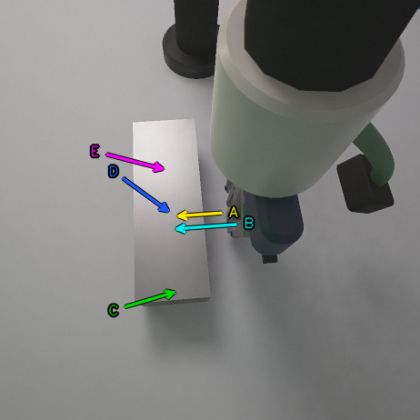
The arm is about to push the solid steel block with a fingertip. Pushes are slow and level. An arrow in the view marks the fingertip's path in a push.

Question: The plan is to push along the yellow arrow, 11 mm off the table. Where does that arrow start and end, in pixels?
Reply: From (221, 212) to (178, 216)

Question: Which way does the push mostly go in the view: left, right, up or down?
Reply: left

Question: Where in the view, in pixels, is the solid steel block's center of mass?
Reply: (170, 210)

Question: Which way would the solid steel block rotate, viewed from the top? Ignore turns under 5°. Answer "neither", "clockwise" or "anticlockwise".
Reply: neither
